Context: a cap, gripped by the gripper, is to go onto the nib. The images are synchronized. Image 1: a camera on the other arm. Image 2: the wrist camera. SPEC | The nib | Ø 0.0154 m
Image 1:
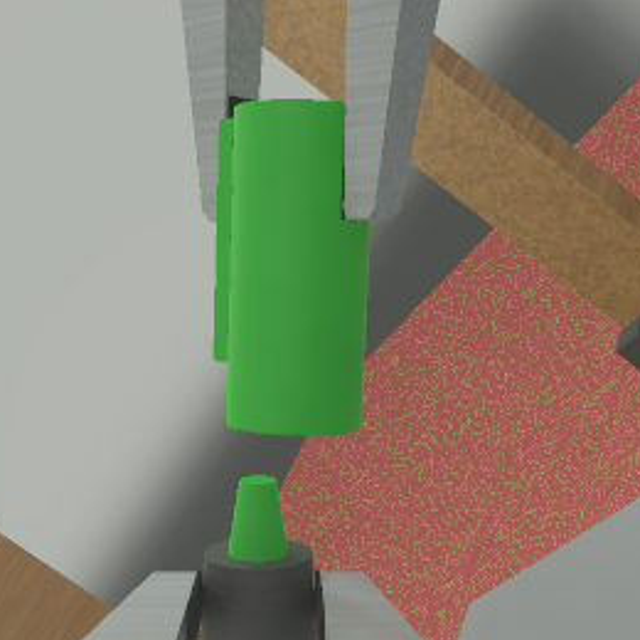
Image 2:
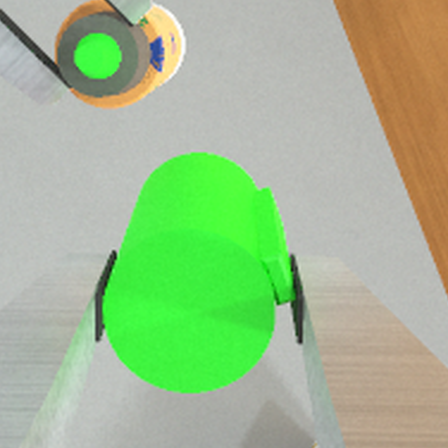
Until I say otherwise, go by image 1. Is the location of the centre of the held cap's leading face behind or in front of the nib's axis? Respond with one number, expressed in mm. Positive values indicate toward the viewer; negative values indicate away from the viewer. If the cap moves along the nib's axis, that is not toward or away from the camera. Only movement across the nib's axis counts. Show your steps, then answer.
Leading end at [293, 426], nib at [258, 480]
Gap along the axis ≈ 0.9 mm
Pushed straight on, it lands at [293, 432]
Its miss has a component of 47.1 px away from the viewer
Scale that way ≈ 1.55 px/mm
Offset = 47.1 / 1.55 = 30.4 mm
Final answer: -30.4

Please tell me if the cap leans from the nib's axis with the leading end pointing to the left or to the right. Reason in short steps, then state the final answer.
Leading end at [293, 426]
30 mm back along its center line: [301, 225]
If it were straight, that would be at [294, 224]
The difference has a component of 7.1 px to the right
At about 6.79 px/mm, that's 7.1 / 6.79 = 1.0 mm
Its rear end leans asin(1.0 / 30) = 2° that way, so its leading end points to the left
Final answer: Left

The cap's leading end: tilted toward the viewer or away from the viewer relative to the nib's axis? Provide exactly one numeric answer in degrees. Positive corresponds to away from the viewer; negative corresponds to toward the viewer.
-4
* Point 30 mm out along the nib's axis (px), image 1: [256, 235]
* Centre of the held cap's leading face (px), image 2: [199, 214]
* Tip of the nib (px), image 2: [89, 58]
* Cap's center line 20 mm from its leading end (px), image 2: [195, 249]
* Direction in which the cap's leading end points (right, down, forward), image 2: [0.02, -0.21, 0.98]
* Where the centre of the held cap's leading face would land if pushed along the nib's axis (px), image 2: [199, 213]

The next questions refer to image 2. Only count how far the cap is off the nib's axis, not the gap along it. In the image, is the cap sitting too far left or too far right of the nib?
Right

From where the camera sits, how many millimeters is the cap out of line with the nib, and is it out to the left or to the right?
17.7 mm, to the right
